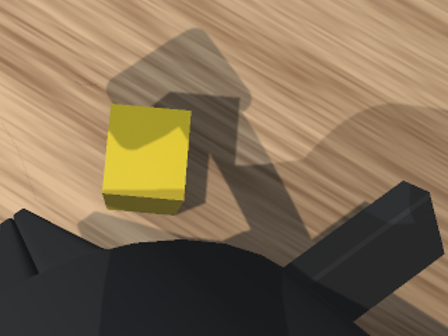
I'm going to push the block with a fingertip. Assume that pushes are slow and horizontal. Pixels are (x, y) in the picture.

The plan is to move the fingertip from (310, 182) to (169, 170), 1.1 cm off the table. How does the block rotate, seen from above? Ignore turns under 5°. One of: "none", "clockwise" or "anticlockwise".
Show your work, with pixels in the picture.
In the picture, it goes mostly left.
The center of mass is at (145, 164).
The push's line passes through the center of mass.
Pushing left, through the center of mass, slides it with almost no turn.
Answer: none
